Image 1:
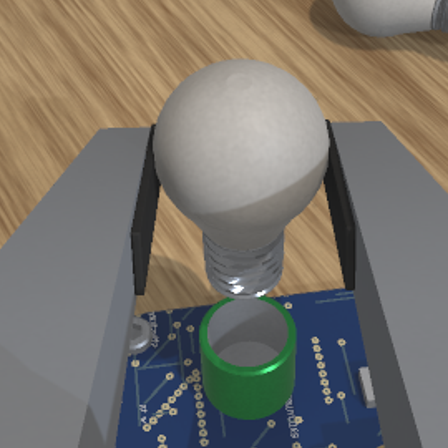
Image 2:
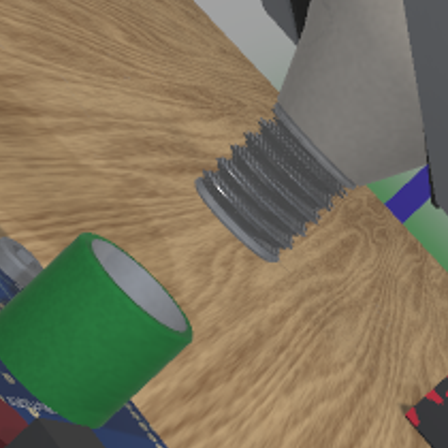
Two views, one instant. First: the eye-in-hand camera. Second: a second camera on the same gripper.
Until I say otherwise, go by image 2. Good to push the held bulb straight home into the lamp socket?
Not yet. Shift the held bulb 1.9 mm toward the top of the picture and 3.2 mm nearer to the camera. Then guide it straight in.
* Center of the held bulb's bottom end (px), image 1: (244, 269)
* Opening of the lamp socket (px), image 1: (247, 331)
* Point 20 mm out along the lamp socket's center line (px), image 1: (245, 249)
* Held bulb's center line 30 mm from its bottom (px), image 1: (240, 126)
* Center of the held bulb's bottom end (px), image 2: (234, 223)
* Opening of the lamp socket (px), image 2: (140, 285)
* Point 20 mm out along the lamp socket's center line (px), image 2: (284, 148)
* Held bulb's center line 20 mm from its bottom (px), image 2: (376, 88)
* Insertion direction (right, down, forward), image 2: [-0.74, 0.67, 0.07]
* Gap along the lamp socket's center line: 10.6 mm
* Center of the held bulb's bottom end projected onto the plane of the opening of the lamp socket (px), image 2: (159, 294)
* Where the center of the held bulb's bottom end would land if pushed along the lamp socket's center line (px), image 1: (245, 311)
